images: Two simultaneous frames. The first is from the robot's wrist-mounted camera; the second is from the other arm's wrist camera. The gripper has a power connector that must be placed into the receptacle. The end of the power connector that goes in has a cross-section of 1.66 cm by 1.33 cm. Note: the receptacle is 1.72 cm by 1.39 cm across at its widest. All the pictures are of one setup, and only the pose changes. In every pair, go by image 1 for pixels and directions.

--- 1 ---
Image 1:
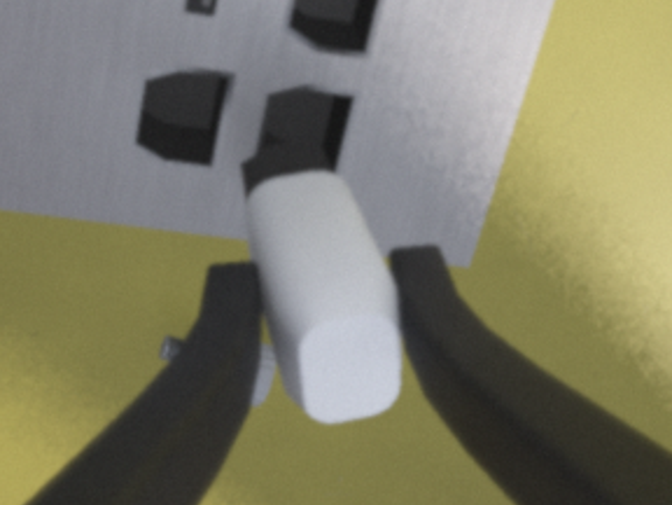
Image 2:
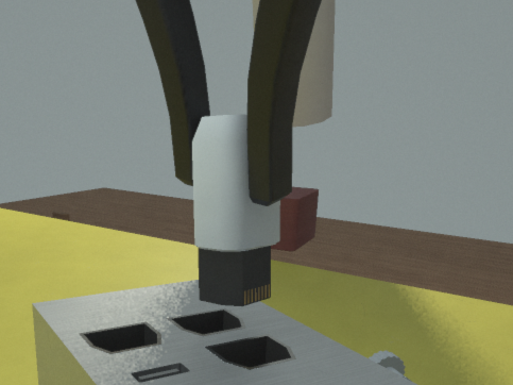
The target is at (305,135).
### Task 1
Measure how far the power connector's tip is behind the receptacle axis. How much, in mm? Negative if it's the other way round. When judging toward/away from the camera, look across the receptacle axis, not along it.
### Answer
4.8
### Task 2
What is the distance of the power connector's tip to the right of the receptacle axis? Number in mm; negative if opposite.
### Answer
-5.7
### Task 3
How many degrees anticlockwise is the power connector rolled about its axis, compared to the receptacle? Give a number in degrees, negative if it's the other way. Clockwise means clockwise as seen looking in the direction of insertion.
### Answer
17
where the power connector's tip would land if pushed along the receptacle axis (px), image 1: (278,166)

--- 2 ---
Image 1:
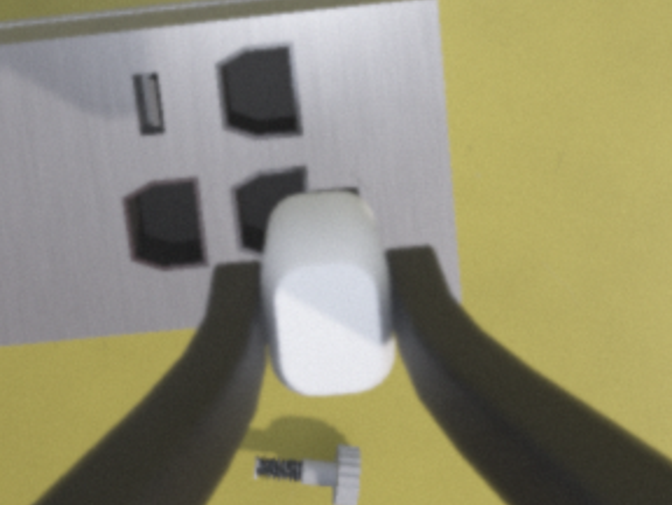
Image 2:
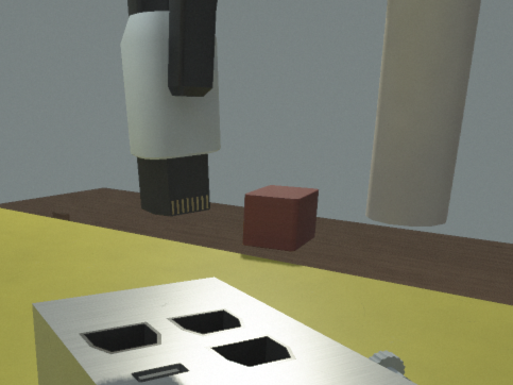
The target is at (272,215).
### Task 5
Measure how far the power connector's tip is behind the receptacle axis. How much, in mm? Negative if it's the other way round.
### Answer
-5.6
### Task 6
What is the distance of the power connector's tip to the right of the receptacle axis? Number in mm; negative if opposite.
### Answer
9.3
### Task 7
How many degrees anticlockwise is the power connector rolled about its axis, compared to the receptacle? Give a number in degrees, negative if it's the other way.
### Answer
-1
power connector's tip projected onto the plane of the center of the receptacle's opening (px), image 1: (318,187)
